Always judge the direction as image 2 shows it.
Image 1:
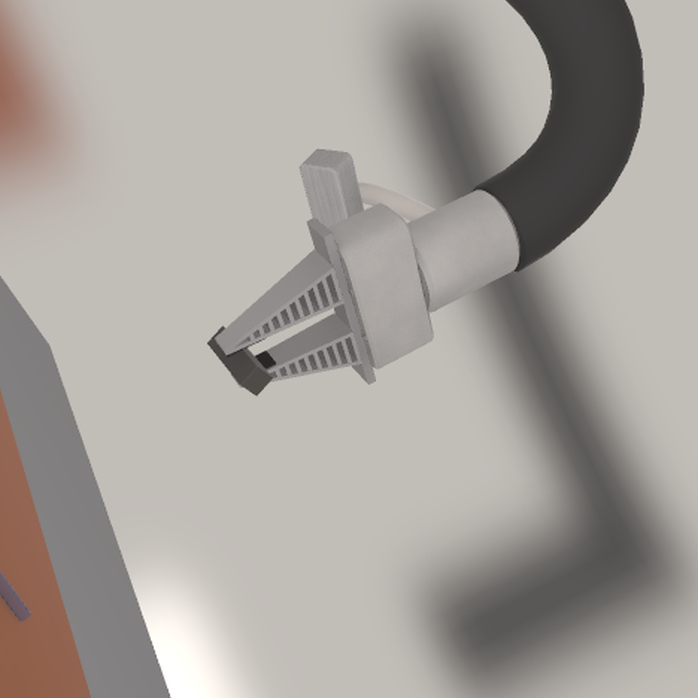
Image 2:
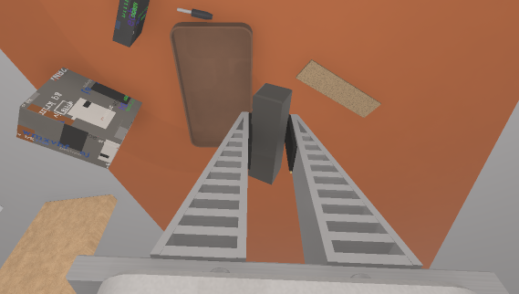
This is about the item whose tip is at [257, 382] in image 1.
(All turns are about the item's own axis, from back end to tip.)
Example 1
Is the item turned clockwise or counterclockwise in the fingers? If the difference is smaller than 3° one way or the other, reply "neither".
Clockwise
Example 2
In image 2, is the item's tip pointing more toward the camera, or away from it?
Away
